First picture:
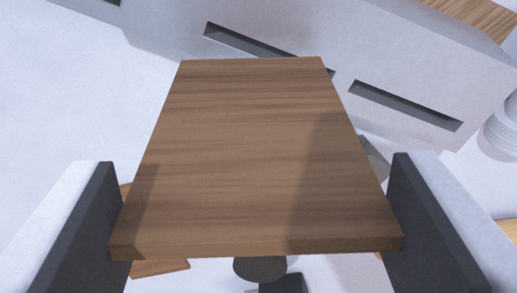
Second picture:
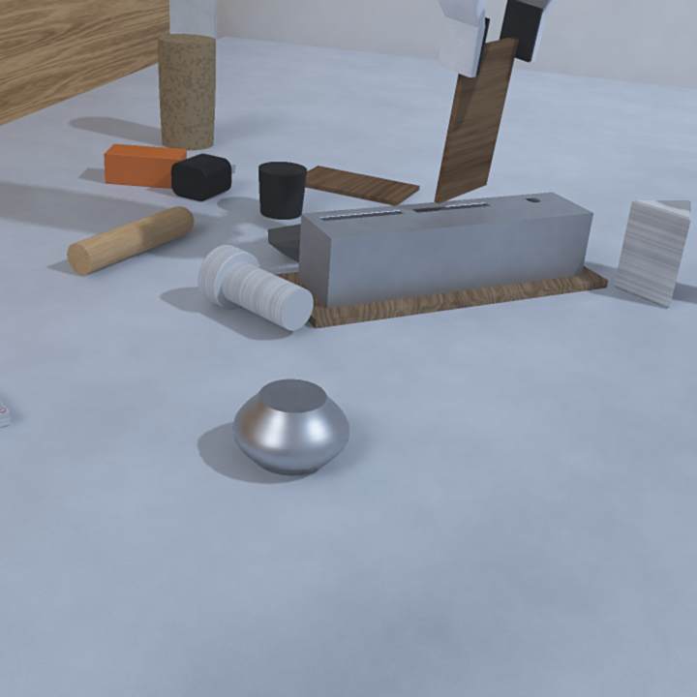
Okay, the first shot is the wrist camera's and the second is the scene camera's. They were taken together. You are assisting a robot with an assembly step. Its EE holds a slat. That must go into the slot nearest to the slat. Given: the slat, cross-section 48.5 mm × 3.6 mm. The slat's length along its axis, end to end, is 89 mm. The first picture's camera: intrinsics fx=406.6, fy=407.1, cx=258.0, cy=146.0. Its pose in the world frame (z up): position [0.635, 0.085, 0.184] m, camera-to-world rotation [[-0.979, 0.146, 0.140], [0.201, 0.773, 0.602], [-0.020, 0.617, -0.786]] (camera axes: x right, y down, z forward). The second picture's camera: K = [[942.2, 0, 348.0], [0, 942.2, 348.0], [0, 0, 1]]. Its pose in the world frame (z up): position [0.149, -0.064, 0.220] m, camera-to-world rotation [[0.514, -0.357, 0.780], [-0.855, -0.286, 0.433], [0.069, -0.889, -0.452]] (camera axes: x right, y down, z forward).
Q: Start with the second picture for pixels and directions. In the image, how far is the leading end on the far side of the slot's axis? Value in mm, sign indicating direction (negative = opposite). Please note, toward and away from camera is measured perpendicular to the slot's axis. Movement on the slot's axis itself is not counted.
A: 5.6
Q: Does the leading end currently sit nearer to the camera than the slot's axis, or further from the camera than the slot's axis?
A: further
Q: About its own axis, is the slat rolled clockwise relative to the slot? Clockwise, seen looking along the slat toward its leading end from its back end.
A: no
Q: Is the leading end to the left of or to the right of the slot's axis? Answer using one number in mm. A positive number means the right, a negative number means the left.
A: 4.3
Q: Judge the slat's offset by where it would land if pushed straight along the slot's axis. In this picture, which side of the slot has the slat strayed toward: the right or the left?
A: It has strayed toward the right.
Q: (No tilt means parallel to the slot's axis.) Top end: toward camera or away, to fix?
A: away
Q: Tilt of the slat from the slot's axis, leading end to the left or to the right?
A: left
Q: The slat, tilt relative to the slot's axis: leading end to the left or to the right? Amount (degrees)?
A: 4° left
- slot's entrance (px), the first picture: [271, 54]
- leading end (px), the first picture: [251, 62]
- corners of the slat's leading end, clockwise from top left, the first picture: [181, 59], [320, 55], [319, 65], [182, 69]
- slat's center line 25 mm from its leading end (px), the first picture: [251, 91]
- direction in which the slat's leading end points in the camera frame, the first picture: [-0.03, -0.52, 0.85]
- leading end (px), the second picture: [460, 193]
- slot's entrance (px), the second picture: [451, 207]
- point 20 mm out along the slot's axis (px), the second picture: [455, 174]
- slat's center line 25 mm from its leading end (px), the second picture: [469, 153]
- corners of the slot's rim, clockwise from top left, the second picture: [412, 209], [485, 202], [490, 205], [416, 212]
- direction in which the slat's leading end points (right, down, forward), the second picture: [-0.12, 0.83, 0.55]
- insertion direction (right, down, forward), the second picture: [-0.07, 0.89, 0.45]
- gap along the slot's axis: 7.5 mm
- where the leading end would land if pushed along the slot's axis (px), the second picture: [459, 205]
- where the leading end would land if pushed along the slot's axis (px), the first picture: [251, 53]
